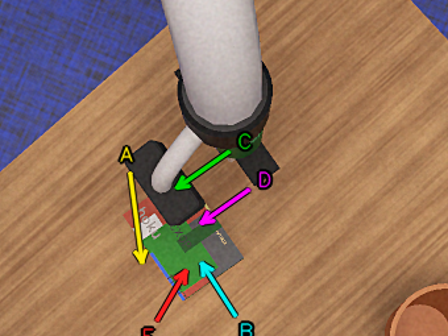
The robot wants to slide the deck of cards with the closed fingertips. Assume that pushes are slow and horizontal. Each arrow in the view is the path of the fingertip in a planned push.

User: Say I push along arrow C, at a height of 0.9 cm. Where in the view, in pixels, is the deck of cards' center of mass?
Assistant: (183, 236)

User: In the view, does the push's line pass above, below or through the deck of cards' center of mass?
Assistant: Above it

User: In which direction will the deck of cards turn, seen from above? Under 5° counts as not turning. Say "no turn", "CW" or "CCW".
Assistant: CCW
